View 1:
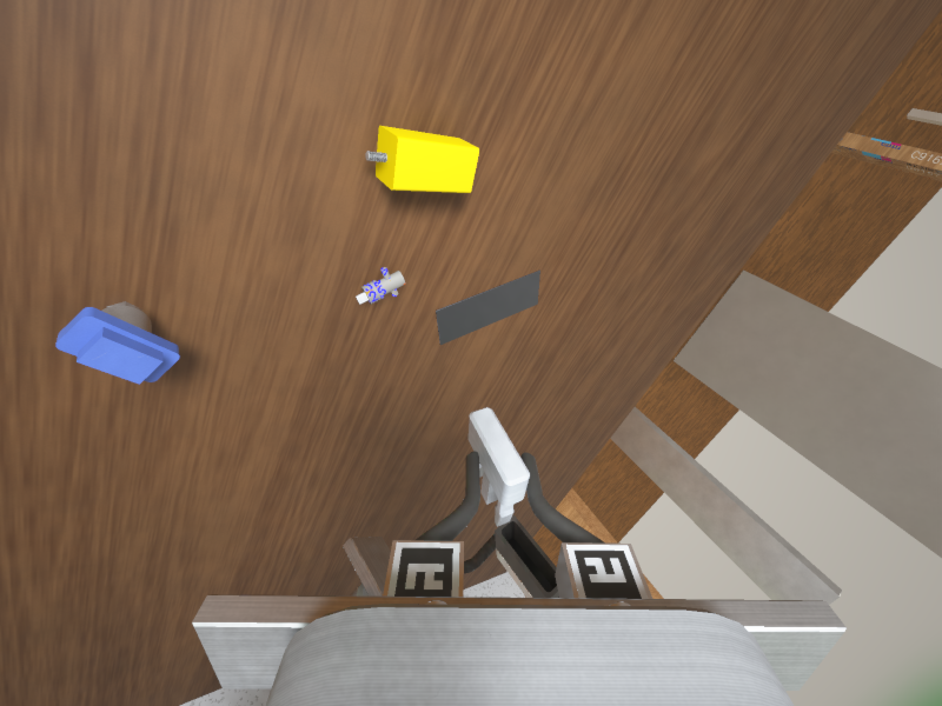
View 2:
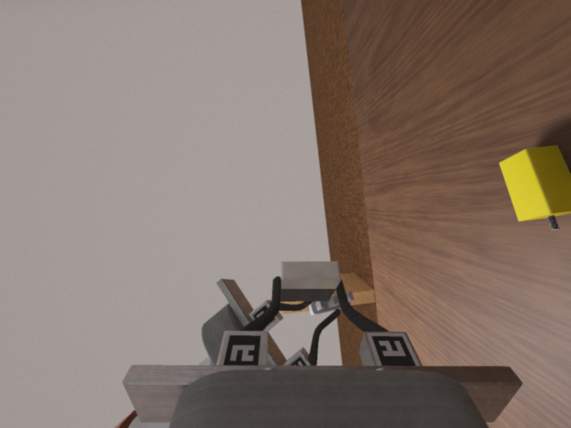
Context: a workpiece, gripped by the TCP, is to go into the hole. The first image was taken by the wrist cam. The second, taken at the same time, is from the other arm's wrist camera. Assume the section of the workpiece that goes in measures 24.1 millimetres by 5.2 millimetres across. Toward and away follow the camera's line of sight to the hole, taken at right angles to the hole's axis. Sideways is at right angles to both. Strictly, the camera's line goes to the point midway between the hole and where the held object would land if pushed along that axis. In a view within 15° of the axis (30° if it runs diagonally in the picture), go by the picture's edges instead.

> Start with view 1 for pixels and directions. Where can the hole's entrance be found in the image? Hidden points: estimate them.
(529, 554)
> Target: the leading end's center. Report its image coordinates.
(490, 496)
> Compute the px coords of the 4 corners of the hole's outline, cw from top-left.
(499, 531), (513, 519), (562, 580), (548, 594)
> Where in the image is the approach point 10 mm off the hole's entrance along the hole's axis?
(530, 546)
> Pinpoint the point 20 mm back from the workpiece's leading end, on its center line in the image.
(494, 467)
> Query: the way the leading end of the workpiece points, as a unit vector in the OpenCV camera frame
[-0.04, 0.72, 0.69]
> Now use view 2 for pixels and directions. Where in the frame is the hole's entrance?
(304, 293)
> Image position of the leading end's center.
(336, 299)
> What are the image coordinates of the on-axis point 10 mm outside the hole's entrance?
(302, 298)
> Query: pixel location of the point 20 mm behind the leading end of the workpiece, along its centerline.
(331, 303)
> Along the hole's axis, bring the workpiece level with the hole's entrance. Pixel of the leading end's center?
(340, 293)
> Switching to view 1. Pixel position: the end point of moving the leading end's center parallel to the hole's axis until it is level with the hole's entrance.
(491, 507)
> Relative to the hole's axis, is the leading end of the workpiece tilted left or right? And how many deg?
6° left
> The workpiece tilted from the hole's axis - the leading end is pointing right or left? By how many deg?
6° left
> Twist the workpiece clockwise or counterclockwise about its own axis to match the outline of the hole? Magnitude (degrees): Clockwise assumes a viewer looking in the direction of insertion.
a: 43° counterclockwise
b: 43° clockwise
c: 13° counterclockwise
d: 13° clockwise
c
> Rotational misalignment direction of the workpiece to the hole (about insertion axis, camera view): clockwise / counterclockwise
clockwise
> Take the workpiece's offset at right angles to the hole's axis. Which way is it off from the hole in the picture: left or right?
Left
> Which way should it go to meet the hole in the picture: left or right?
Right
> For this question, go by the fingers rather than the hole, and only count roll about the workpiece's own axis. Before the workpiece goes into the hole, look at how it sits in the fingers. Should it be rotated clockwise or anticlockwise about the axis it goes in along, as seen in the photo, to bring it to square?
It should be rotated clockwise.
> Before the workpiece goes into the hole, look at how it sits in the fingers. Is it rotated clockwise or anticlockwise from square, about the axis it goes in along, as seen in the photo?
It's rotated anticlockwise from square.
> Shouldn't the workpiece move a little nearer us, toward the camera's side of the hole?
Yes
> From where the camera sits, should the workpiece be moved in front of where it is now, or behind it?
in front
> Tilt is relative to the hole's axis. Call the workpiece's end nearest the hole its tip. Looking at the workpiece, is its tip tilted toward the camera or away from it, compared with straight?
toward
